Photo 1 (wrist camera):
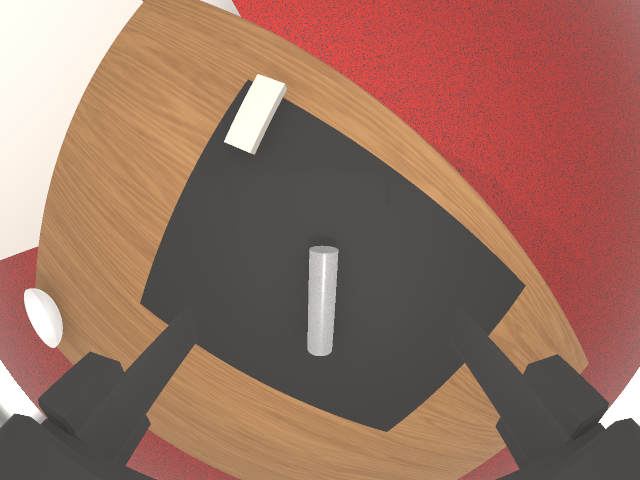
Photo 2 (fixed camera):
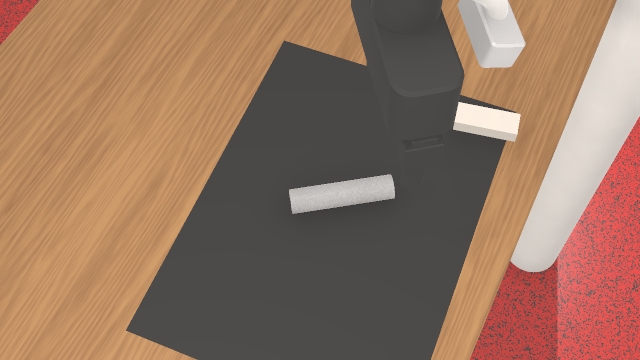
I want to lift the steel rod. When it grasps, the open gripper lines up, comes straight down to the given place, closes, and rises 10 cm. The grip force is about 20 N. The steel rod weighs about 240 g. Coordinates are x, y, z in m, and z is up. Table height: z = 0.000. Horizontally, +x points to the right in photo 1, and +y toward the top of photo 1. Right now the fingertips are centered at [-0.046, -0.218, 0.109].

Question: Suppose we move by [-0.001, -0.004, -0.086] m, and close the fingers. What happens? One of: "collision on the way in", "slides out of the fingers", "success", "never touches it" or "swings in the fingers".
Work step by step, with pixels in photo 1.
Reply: Open fingertips: [248, 266] and [396, 267]
Their height above the table: 0.023 m
Way in: clear.
Between the pads: nothing. They close 0.002 m short of it.
Answer: never touches it

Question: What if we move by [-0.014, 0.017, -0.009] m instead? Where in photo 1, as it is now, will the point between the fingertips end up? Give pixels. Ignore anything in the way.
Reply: [288, 282]

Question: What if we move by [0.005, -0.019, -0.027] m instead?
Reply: [333, 335]

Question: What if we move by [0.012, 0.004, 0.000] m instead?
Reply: [356, 323]

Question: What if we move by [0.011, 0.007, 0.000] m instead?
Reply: [354, 316]

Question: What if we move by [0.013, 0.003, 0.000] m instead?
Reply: [360, 323]

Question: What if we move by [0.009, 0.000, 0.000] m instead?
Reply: [347, 331]

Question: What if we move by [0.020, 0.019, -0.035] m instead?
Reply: [366, 256]
